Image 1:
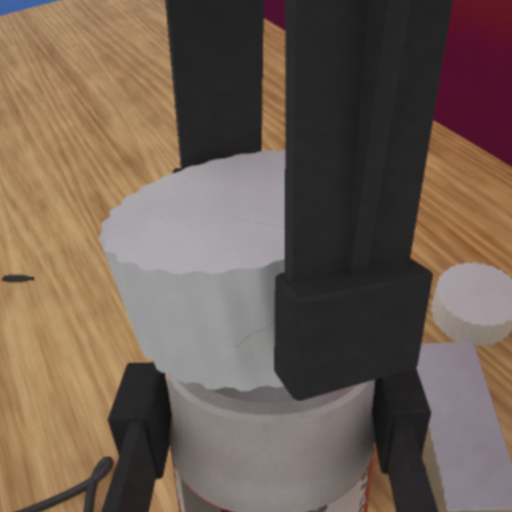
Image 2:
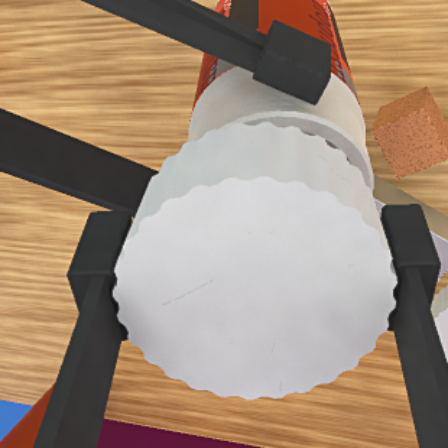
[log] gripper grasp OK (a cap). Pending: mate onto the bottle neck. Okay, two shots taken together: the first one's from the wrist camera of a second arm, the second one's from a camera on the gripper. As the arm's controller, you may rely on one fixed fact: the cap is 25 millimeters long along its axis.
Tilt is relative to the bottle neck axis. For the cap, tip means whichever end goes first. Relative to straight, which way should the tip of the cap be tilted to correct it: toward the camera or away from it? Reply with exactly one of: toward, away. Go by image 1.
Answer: toward

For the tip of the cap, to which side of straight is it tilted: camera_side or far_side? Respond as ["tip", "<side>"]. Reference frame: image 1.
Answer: ["tip", "far_side"]

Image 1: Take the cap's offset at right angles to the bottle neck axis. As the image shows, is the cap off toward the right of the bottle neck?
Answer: No

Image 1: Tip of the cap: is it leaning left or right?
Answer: Right.

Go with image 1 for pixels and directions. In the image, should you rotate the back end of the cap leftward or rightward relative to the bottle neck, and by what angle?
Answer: Rightward, 8°

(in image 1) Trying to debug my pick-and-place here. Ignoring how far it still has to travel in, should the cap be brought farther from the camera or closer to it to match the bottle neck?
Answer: Farther

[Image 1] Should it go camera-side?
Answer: No.
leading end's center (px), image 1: (265, 297)
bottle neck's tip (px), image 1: (271, 345)
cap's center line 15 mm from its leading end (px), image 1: (254, 241)
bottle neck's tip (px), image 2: (279, 193)
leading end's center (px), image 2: (259, 229)
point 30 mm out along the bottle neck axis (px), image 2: (283, 275)
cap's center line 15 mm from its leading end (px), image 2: (257, 267)
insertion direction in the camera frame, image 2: [-0.05, -0.54, 0.84]
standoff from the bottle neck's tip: 18.0 mm
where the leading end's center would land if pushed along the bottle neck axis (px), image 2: (259, 183)
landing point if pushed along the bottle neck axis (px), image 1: (267, 360)
